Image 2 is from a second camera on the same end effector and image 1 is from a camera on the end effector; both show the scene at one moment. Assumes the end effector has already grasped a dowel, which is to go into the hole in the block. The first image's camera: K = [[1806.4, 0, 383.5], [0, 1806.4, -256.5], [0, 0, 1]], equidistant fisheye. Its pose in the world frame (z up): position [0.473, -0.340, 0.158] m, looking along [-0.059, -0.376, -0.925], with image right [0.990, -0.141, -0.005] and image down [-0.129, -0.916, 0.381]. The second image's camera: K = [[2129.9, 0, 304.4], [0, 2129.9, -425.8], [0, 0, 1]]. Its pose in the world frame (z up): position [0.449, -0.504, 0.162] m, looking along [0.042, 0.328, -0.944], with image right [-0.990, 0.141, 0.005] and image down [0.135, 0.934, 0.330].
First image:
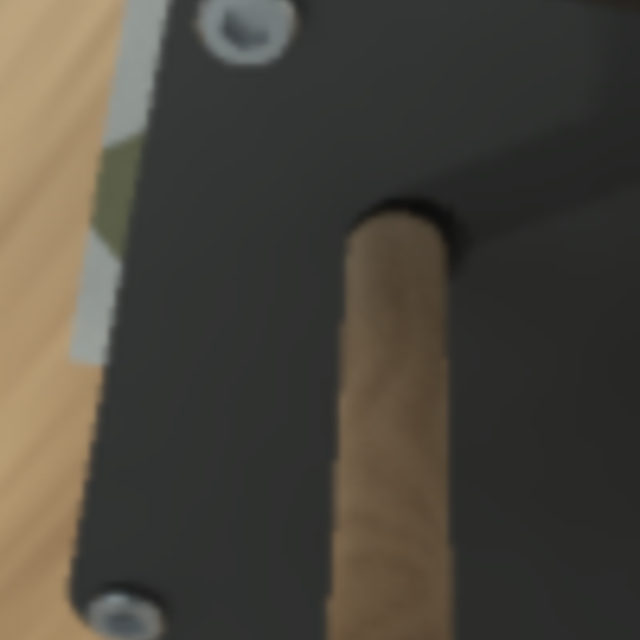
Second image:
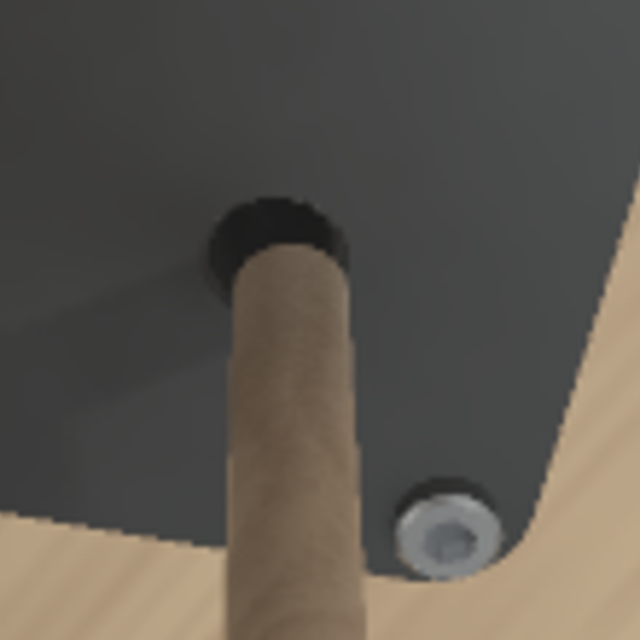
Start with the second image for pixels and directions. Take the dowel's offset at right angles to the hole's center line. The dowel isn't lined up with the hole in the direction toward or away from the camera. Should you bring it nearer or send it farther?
Nearer
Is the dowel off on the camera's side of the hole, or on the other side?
the other side
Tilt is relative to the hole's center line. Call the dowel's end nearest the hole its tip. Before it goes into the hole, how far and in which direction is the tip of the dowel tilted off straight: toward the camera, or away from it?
3° away from the camera
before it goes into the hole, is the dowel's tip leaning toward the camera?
no
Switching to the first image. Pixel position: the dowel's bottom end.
(396,251)
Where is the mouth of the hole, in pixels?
(409,245)
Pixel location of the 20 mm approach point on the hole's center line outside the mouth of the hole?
(411,434)
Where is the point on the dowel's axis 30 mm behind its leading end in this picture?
(391,574)
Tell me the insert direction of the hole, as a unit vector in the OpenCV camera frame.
[0.01, -0.38, 0.92]
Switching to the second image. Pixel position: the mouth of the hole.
(274,258)
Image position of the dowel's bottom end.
(290,293)
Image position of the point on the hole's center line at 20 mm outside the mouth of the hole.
(271,499)
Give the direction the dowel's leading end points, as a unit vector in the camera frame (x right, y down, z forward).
[-0.01, -0.29, 0.96]
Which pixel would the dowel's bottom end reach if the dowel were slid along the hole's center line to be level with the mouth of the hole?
(290,273)
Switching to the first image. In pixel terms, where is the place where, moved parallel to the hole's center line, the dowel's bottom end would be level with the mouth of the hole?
(396,234)
